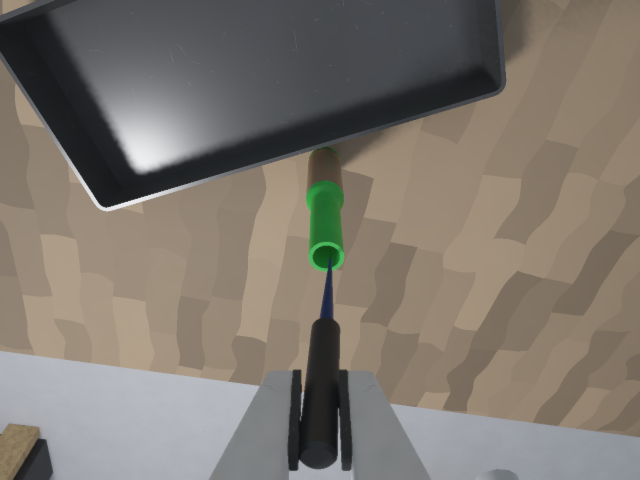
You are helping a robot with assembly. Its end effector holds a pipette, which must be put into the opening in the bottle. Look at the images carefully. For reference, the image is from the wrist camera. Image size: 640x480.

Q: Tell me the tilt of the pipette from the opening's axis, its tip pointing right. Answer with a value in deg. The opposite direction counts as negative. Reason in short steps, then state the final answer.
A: Tip at (330, 258)
50 mm back along its center line: (325, 328)
If it were straight, that would be at (333, 338)
The difference has a component of 7.4 px left
At about 2.86 px/mm, that's 7.4 / 2.86 = 2.6 mm
Its rear end leans asin(2.6 / 50) = 3° that way, so its tip points right
Answer: 3
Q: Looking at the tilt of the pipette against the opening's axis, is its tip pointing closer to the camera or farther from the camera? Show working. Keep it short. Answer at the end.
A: If it were straight, the pipette would be seen about 34° from end-on
It's seen about 29° from end-on
Its rear end leans 34 - 29 = 5° closer to the camera, so its tip points farther from the camera
Answer: farther
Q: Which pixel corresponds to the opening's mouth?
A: (326, 257)
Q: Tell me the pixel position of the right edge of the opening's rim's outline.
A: (340, 256)
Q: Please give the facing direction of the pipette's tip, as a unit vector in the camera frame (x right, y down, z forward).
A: [0.06, -0.45, 0.89]
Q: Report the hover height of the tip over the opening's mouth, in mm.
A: 1.1
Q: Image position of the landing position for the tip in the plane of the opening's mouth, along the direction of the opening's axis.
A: (330, 257)
